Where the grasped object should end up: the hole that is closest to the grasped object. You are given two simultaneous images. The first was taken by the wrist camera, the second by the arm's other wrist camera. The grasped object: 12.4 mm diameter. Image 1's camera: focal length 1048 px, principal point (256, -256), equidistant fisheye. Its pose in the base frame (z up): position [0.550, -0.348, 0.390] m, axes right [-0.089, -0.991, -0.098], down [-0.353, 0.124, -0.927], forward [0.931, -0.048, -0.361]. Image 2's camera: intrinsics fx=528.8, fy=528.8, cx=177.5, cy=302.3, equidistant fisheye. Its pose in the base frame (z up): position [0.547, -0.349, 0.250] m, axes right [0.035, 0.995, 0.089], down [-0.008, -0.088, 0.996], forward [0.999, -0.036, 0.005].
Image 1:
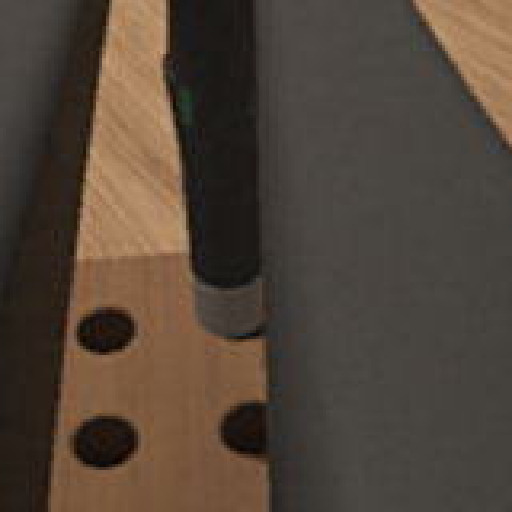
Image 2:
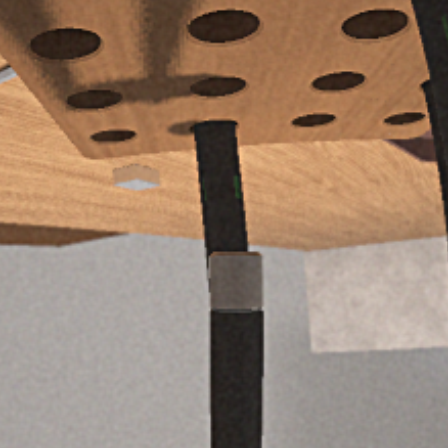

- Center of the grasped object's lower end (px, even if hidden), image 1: (230, 314)
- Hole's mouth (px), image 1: (253, 427)
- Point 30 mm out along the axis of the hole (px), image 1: (236, 344)
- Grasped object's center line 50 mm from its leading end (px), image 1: (216, 90)
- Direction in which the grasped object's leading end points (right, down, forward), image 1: [0.03, 0.95, 0.30]
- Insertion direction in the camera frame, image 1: [0.10, 0.93, 0.36]
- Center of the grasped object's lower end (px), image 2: (235, 251)
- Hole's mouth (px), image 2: (218, 89)
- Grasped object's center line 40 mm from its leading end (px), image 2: (236, 423)
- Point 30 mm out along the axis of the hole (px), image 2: (231, 209)
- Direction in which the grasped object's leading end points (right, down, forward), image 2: [-0.01, -1.00, -0.07]
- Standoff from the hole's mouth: 40 mm
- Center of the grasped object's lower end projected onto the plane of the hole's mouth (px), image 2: (218, 88)
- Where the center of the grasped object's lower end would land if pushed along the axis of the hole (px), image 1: (253, 429)
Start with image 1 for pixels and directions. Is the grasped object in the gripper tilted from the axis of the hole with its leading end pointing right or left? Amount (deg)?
Left, 4.6°
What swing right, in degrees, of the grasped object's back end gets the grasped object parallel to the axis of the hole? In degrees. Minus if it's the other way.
-4.6
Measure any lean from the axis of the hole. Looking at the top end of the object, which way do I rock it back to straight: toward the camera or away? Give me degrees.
Toward the camera, 3.0°
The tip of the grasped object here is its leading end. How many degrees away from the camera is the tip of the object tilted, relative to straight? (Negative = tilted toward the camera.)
-3.0°
